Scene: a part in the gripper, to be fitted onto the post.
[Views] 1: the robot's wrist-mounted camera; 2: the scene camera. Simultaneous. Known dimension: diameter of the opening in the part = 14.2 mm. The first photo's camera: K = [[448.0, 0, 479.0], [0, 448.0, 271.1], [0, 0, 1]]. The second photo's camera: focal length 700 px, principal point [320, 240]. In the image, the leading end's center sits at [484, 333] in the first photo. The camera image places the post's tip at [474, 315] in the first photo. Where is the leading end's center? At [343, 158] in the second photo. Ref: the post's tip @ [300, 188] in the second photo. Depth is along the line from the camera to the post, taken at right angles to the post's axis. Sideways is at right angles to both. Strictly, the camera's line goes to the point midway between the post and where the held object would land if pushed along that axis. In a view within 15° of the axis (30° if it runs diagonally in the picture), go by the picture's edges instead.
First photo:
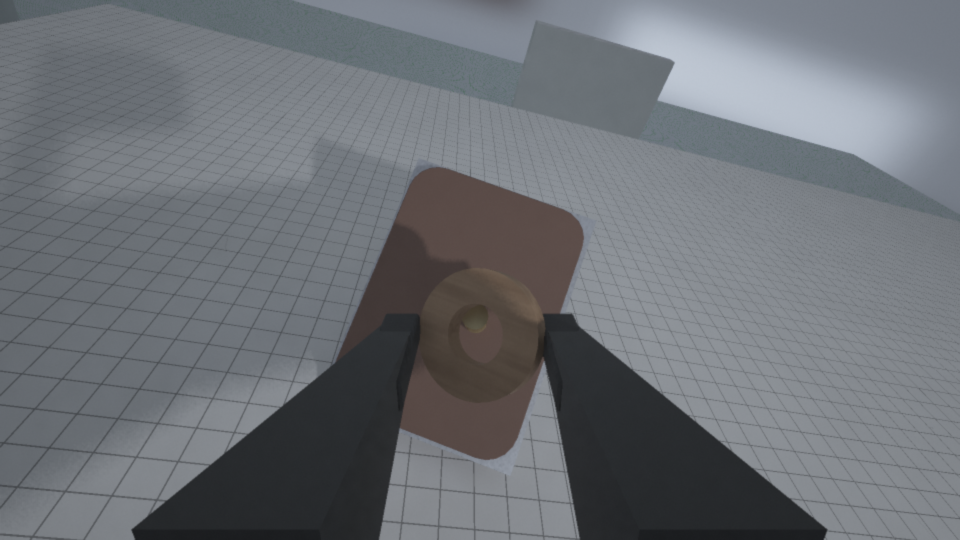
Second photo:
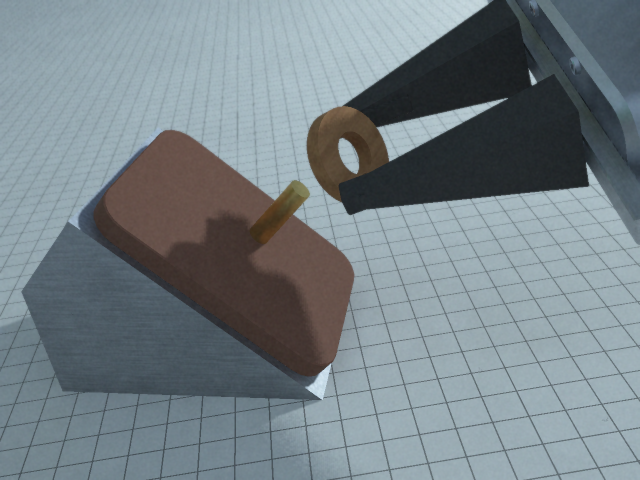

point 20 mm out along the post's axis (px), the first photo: [474, 309]
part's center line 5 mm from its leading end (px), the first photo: [475, 334]
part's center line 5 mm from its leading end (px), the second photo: [353, 153]
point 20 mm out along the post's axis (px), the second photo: [338, 146]
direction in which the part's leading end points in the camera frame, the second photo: [-0.65, 0.22, 0.73]
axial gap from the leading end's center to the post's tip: 15.9 mm
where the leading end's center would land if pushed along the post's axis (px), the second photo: [313, 190]
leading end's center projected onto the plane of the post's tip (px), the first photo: [484, 335]
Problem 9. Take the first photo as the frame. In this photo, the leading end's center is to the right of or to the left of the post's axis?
right
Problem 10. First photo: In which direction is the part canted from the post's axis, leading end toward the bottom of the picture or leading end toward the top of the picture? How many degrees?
up, 4.5°
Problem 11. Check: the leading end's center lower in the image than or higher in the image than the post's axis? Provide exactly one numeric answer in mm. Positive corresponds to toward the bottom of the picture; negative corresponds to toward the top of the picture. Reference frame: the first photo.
5.5
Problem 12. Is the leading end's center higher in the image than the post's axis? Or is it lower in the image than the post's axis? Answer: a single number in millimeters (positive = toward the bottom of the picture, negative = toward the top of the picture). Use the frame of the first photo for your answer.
5.5
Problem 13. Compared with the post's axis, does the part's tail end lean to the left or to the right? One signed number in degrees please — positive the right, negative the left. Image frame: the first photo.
-25.8
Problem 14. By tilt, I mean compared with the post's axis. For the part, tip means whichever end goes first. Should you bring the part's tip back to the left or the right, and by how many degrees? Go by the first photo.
The left, 25.8°
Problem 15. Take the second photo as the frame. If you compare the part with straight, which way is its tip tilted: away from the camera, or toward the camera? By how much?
Away from the camera, 20.6 degrees
